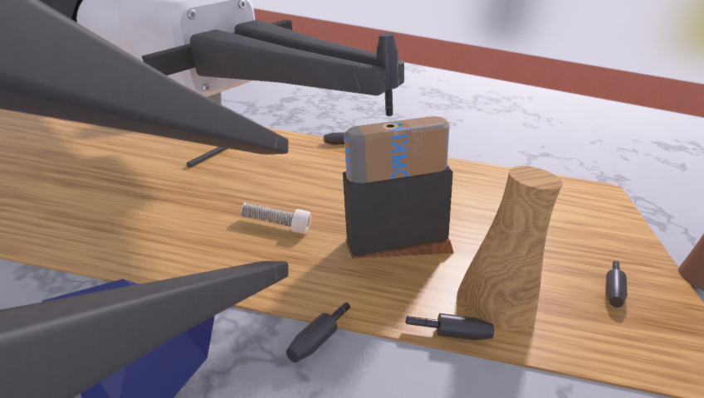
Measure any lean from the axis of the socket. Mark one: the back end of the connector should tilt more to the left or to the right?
right
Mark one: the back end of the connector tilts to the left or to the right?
left
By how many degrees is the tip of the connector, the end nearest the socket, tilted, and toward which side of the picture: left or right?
2° to the right
